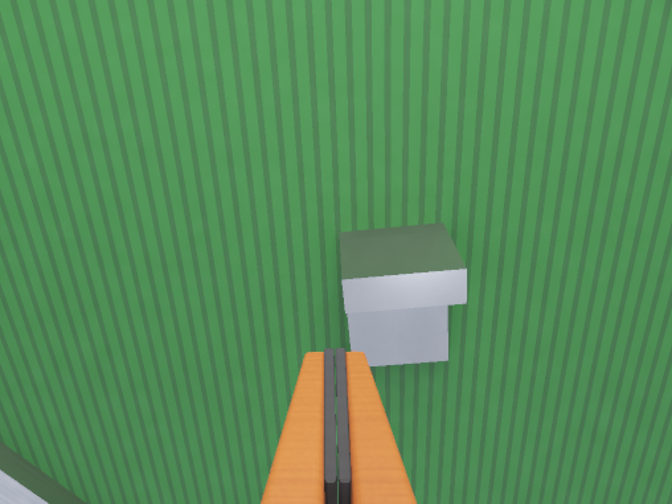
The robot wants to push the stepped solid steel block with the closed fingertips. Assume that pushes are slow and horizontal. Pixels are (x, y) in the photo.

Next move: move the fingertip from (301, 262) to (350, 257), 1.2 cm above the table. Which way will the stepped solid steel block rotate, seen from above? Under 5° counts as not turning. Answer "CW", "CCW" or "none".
CW
